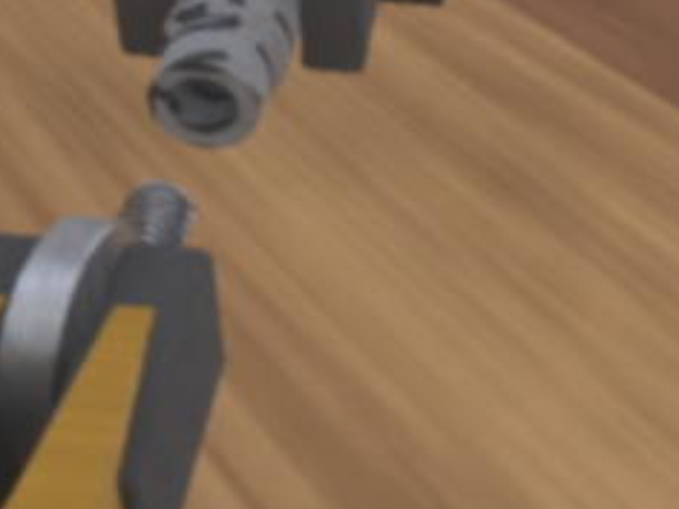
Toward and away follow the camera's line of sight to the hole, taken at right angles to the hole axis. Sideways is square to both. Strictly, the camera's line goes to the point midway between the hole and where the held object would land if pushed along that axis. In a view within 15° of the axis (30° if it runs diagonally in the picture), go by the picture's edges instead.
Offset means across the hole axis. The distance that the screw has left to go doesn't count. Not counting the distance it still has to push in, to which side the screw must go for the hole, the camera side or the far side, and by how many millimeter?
To the camera side, 5.3 mm.

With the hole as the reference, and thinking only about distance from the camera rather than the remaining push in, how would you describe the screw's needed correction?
Closer to the camera

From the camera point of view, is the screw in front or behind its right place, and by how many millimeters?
Behind, 5.3 mm
